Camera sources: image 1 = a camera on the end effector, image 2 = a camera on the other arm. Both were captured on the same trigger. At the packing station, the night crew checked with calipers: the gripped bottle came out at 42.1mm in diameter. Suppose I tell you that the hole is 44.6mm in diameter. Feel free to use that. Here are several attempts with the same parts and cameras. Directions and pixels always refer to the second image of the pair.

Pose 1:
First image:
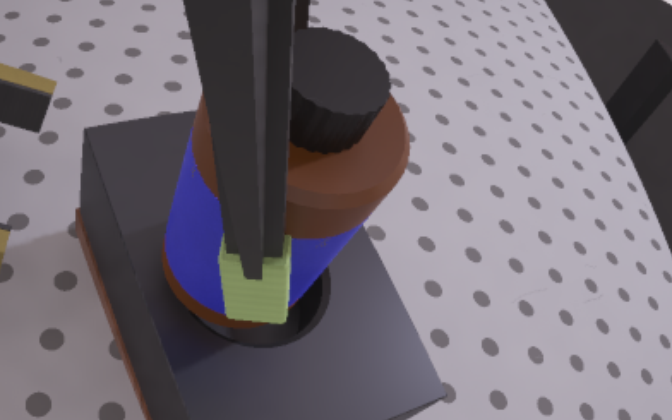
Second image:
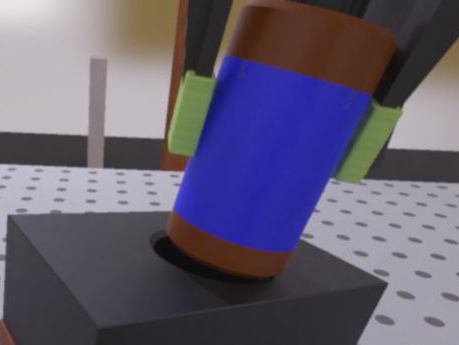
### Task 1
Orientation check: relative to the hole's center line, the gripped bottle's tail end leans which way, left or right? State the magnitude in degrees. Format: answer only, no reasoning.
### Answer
Right, 5°

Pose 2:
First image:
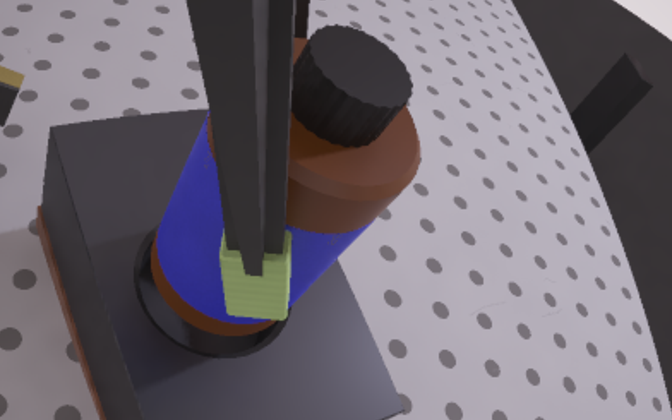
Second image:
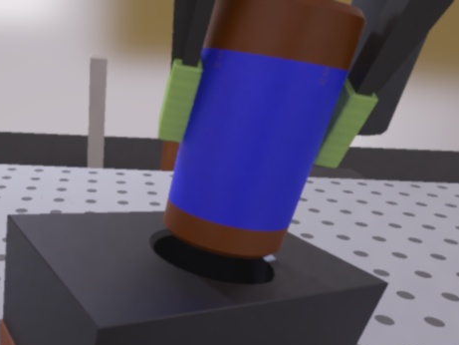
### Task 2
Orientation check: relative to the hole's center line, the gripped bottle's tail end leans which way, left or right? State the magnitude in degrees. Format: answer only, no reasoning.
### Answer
0°

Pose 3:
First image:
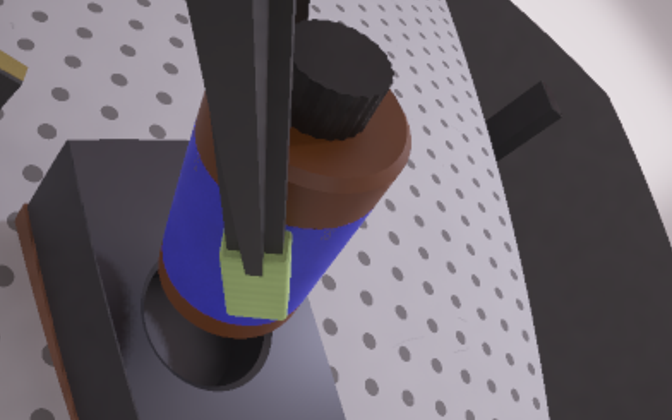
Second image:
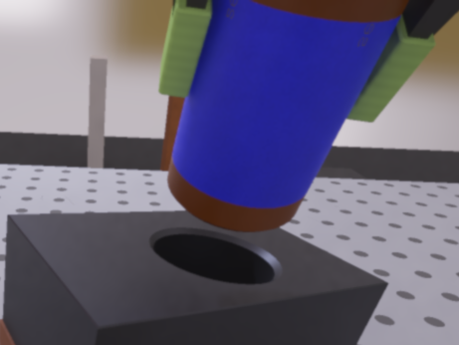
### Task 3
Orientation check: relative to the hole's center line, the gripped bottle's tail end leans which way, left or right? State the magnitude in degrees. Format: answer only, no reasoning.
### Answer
Right, 4°

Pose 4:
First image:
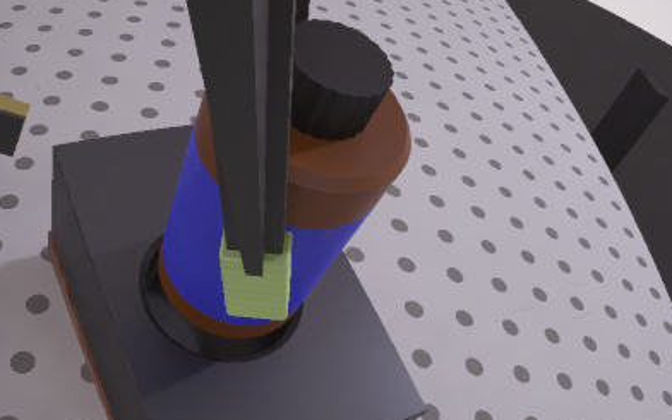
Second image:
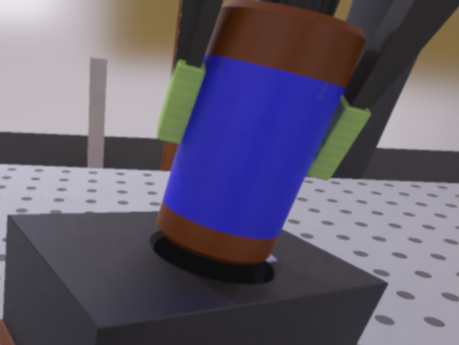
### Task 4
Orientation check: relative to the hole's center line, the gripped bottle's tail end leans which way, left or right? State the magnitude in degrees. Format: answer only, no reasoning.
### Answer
Right, 4°

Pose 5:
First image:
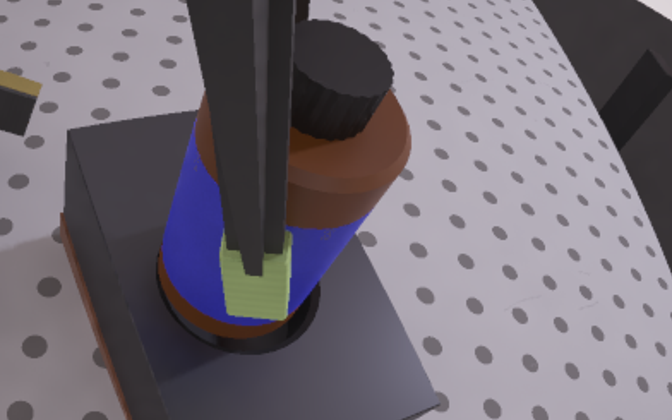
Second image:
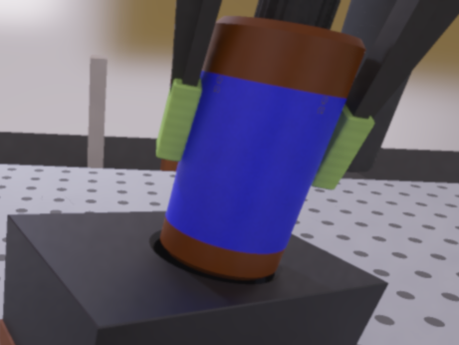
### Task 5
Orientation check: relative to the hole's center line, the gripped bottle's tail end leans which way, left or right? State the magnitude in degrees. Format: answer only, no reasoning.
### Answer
Right, 1°
